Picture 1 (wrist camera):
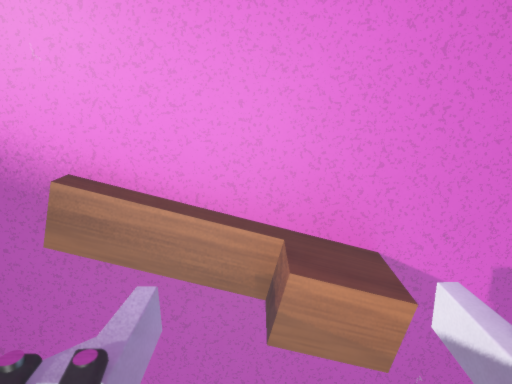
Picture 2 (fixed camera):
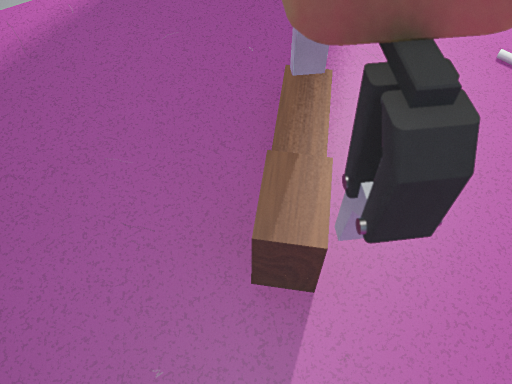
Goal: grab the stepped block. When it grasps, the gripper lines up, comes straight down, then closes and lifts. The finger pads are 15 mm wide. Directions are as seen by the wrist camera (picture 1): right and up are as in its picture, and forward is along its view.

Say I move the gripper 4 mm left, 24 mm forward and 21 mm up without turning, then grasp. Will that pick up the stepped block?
No.

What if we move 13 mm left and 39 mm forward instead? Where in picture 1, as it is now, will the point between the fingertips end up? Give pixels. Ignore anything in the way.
(254, 276)

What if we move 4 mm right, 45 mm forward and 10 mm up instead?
(293, 249)

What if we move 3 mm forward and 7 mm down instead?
(294, 327)
